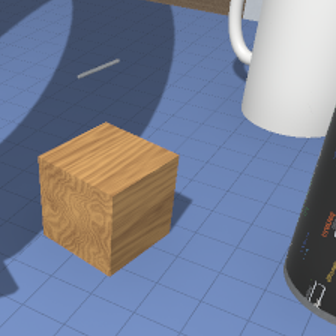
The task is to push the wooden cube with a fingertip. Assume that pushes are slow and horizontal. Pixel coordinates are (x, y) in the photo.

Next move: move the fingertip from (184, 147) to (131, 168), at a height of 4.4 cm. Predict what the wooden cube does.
It slides, and turns clockwise by about 20° (seen from above).
